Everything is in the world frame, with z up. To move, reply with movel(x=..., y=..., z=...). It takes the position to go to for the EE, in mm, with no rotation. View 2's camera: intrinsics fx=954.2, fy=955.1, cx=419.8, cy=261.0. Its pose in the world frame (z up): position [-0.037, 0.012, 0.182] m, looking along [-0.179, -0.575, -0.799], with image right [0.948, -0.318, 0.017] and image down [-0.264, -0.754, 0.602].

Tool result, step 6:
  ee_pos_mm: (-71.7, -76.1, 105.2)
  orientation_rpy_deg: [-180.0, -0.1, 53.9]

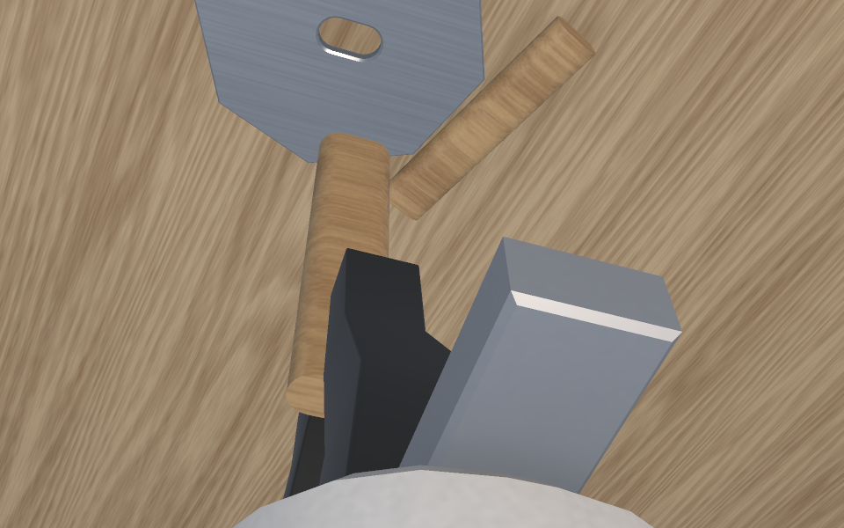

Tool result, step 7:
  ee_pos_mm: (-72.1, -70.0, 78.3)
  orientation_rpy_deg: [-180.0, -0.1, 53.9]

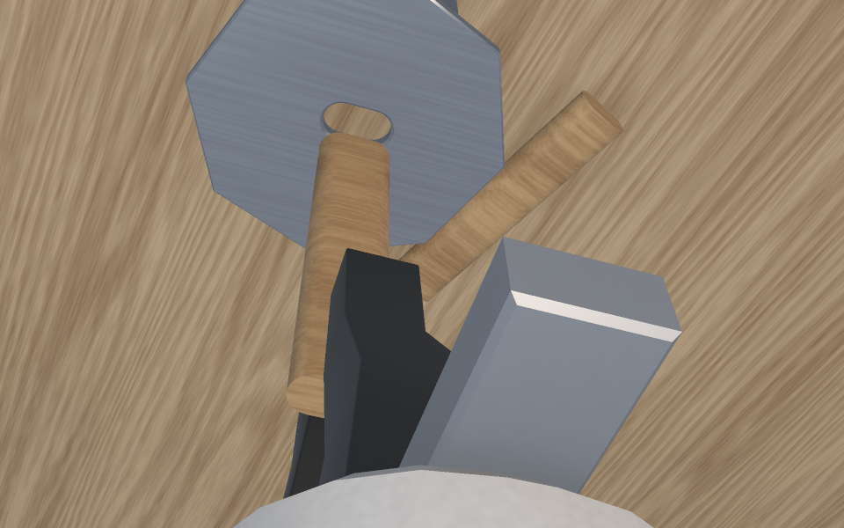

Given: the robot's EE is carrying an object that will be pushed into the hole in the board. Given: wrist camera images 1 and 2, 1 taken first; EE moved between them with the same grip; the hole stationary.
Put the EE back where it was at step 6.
movel(x=-71.7, y=-76.1, z=105.2)
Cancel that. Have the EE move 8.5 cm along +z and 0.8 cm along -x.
movel(x=-80.1, y=-70.0, z=163.3)
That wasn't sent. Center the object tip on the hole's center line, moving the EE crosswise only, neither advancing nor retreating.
movel(x=-72.1, y=-70.1, z=78.3)
